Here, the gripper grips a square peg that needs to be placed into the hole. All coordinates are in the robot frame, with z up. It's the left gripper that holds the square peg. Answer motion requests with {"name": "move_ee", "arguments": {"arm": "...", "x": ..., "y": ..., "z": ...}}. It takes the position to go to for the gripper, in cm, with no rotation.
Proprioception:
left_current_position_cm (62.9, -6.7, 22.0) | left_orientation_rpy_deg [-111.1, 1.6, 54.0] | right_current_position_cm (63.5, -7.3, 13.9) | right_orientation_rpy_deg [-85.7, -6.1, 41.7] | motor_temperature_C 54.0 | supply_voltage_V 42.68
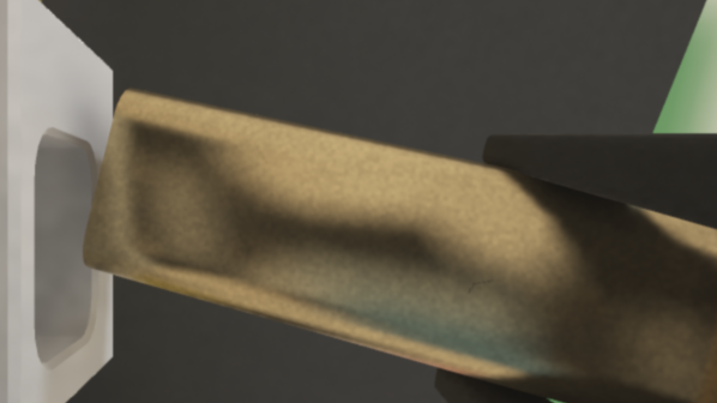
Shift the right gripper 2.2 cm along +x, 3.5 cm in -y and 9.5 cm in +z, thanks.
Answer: {"name": "move_ee", "arguments": {"arm": "right", "x": 65.7, "y": -10.8, "z": 23.4}}
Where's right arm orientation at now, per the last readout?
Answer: [-85.7, -6.1, 41.7]
